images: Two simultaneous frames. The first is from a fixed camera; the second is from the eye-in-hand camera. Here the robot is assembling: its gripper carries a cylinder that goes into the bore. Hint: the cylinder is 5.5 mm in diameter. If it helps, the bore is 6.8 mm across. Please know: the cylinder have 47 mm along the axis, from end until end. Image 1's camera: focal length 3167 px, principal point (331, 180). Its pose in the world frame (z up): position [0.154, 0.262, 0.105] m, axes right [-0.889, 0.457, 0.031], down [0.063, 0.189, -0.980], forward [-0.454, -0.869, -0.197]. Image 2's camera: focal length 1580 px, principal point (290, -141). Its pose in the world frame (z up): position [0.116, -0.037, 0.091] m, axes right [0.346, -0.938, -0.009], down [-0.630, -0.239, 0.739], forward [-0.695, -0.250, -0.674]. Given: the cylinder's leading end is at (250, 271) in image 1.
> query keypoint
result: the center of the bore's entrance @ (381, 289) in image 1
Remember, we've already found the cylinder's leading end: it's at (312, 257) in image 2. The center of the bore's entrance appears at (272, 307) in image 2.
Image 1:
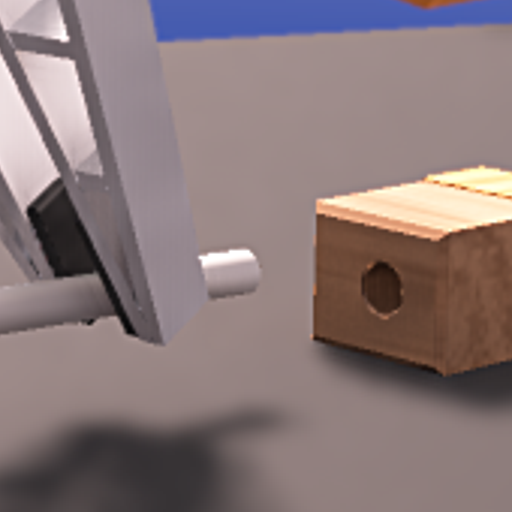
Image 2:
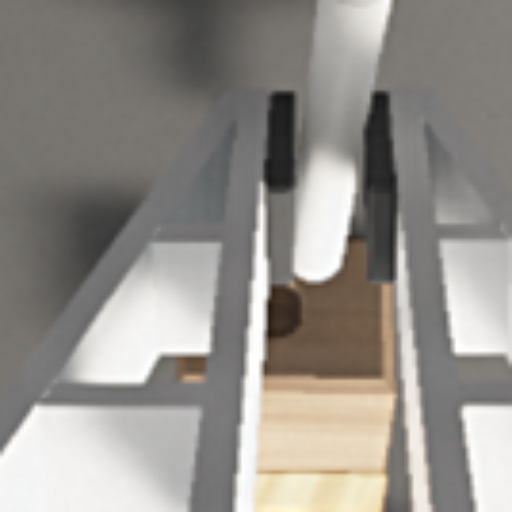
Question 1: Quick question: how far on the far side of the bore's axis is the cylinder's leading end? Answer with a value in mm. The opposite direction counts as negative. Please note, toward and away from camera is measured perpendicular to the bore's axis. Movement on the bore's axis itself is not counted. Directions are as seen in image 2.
-4.6

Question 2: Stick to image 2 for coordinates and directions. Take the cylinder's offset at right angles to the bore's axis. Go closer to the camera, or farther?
Farther.

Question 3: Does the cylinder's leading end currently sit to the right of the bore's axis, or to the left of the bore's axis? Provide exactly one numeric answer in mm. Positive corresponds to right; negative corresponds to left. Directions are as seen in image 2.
3.9

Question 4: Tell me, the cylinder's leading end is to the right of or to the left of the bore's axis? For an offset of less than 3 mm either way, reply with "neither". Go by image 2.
Right
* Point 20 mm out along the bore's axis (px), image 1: (273, 312)
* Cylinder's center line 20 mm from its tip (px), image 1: (128, 290)
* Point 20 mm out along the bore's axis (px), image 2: (275, 217)
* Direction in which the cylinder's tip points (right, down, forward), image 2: [-0.06, 0.66, 0.75]
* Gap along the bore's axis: 20.6 mm
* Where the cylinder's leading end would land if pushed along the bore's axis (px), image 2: (306, 348)
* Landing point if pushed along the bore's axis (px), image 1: (361, 248)
